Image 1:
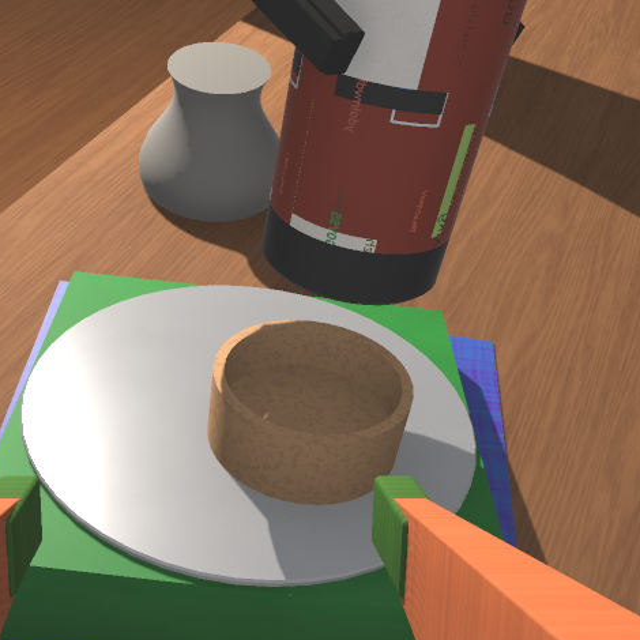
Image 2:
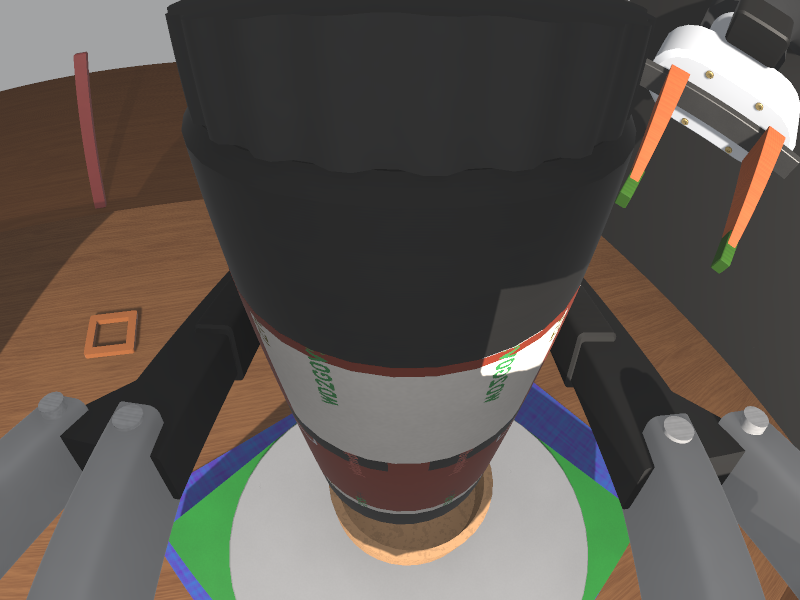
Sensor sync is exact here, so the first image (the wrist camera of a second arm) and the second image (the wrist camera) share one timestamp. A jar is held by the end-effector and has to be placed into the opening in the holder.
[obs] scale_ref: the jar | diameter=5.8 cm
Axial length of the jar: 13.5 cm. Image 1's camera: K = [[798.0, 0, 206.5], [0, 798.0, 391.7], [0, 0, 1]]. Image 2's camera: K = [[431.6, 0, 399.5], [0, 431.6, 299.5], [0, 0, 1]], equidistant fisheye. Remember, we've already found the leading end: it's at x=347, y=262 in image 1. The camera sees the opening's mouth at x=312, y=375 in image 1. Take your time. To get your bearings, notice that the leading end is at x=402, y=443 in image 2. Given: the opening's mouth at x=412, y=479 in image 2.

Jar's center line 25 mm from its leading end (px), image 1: x=365, y=191
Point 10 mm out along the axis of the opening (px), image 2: x=413, y=472
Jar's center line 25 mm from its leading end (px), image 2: x=403, y=413
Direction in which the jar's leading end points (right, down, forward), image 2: [0.00, 0.65, 0.76]
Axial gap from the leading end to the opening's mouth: 44.1 mm
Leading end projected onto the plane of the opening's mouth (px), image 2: x=396, y=478
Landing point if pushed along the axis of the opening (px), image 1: x=325, y=369
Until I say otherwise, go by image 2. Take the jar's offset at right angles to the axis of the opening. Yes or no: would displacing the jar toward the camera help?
No
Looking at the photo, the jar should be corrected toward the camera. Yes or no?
No
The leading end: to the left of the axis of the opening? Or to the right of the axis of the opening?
Left
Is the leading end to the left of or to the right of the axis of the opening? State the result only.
Left
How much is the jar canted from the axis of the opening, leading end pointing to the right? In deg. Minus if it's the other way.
3
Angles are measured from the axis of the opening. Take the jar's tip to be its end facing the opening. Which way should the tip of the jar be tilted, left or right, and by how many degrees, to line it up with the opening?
Left, 3 degrees
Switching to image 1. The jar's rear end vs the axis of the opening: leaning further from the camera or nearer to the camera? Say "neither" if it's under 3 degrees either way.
neither
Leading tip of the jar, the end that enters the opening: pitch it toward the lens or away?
Away
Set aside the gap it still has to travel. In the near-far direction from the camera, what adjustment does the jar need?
Move it nearer the camera.
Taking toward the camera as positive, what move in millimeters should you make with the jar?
5.1 mm
